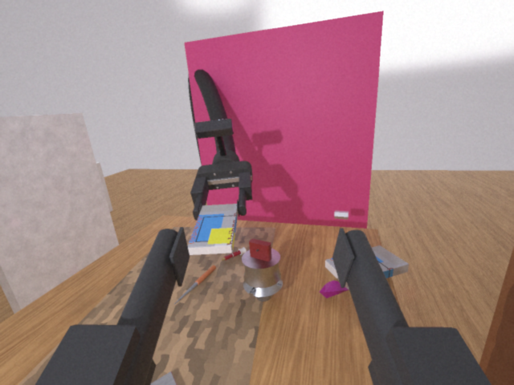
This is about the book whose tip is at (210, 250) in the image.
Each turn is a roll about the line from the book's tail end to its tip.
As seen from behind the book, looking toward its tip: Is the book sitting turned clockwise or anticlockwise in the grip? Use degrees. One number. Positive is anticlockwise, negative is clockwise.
2
